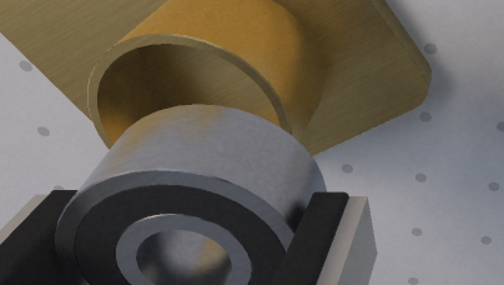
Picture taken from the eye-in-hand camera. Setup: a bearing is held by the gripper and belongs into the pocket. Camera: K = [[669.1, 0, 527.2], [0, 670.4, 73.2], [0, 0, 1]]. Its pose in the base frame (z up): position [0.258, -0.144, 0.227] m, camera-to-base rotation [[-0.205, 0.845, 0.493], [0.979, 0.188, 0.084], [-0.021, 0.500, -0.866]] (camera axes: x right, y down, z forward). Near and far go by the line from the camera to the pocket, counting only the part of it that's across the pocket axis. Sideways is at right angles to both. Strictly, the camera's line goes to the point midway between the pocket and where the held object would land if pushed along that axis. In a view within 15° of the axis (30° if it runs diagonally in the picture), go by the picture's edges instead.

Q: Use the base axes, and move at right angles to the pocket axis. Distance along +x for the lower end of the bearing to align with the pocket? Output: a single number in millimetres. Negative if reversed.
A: +5.6
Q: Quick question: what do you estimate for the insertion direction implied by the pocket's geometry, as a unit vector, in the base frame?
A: [0.00, 0.00, -1.00]
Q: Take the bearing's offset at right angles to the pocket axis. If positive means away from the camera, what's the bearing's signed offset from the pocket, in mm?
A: -14.1 mm
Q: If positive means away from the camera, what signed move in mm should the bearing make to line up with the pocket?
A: +14.1 mm
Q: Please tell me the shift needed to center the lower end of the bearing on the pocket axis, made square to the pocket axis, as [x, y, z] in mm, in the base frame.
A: [5.6, -19.5, 0.0]
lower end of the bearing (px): (220, 192)
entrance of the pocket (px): (190, 123)
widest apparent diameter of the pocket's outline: 193 px
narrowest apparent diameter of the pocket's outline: 137 px
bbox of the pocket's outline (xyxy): [97, 44, 281, 193]
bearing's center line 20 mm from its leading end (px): (186, 259)
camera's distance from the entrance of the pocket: 19.5 cm
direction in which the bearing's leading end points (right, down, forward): [-0.07, -0.50, 0.86]
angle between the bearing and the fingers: 5°
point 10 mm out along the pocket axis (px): (172, 146)
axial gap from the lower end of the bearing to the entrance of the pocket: 28.6 mm
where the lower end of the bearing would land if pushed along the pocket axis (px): (266, 119)
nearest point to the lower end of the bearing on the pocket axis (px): (131, 196)
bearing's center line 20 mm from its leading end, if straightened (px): (177, 259)
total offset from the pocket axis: 20.3 mm
